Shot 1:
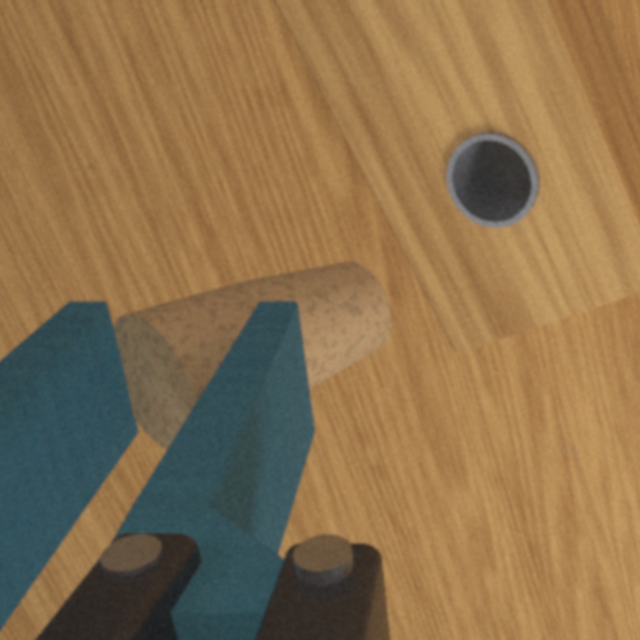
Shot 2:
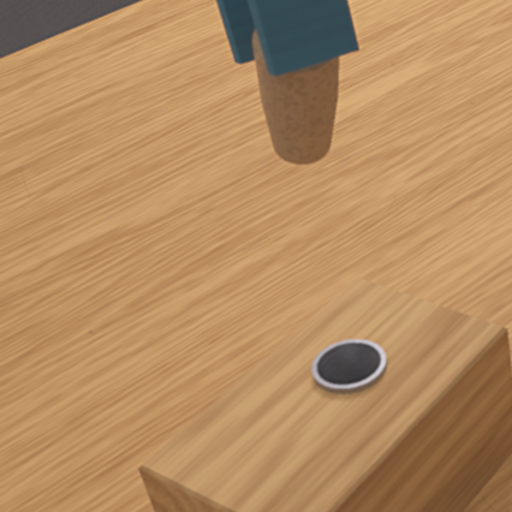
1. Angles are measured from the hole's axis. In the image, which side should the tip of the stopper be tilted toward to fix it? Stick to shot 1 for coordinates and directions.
Left
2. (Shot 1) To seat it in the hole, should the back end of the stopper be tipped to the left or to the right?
right
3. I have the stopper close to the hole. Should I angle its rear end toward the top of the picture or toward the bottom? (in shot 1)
Bottom
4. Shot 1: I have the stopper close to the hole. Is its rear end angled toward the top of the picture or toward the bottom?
Top
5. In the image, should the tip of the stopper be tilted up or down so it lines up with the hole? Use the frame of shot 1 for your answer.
up
